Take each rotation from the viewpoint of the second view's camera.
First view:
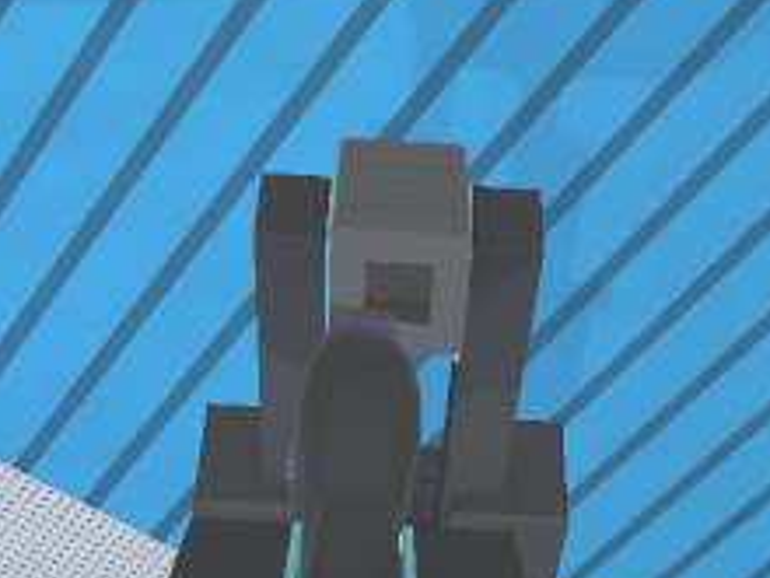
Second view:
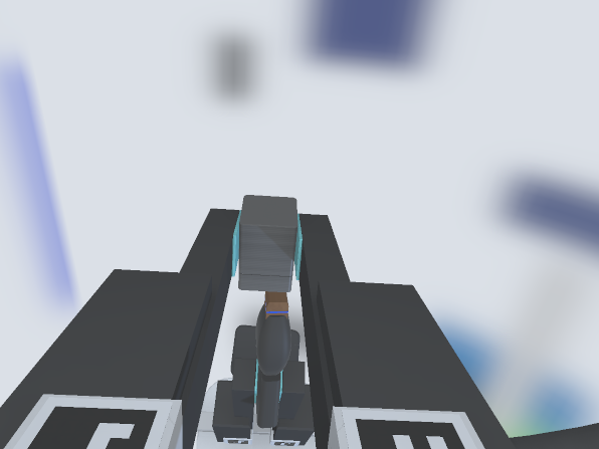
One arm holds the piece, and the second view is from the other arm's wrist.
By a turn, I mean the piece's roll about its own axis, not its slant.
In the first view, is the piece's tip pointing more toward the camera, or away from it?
away
